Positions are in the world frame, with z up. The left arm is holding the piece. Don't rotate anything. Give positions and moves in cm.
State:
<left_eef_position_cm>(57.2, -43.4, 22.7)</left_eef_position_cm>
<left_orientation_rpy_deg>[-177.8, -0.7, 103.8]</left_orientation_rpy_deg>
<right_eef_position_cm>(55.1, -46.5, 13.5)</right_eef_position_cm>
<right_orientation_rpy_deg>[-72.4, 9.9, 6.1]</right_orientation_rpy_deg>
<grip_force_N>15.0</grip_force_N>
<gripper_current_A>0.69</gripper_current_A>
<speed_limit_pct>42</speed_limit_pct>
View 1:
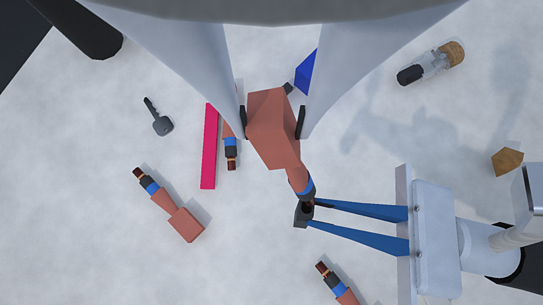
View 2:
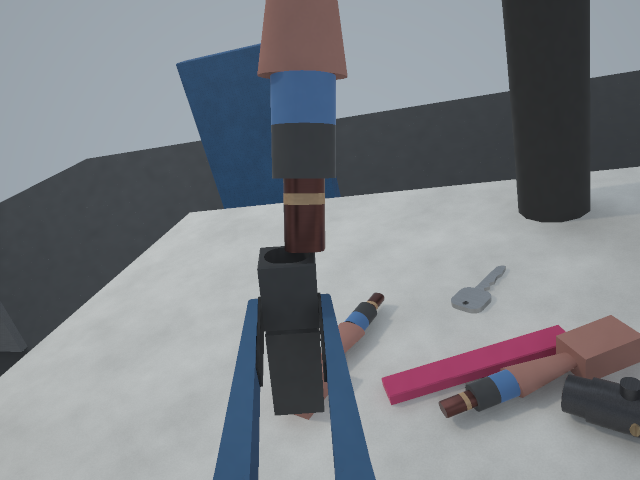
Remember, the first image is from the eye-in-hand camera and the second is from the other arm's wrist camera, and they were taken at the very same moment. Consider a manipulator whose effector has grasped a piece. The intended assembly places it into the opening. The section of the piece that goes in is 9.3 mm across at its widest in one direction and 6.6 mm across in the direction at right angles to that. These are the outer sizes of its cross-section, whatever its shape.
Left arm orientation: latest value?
[-177.8, -0.7, 103.8]

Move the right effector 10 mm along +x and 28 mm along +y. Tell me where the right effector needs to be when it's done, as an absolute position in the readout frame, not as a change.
(56.1, -43.7, 13.5)
